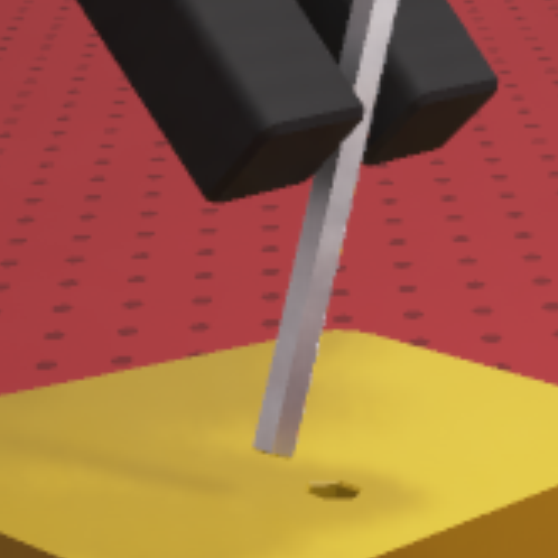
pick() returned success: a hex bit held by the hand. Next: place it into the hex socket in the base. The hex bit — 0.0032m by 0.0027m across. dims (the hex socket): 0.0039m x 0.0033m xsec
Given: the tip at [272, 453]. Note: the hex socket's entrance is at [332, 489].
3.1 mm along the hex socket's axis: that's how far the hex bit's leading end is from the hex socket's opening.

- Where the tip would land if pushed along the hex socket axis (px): [270, 495]
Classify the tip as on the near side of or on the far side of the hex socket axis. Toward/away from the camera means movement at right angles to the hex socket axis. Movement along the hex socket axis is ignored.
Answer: Near side
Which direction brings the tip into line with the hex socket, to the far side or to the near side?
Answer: Far side
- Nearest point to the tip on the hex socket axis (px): [335, 448]
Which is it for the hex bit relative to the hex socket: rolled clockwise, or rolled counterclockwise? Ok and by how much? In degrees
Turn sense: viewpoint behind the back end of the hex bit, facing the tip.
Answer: Hard to tell from this view: somewhere between 20° clockwise and 14° counterclockwise. I'd look again from closer, or from another side.
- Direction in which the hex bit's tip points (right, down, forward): [-0.25, 0.95, 0.18]
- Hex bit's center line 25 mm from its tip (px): [357, 81]
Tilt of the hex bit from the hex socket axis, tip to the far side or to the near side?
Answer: Near side
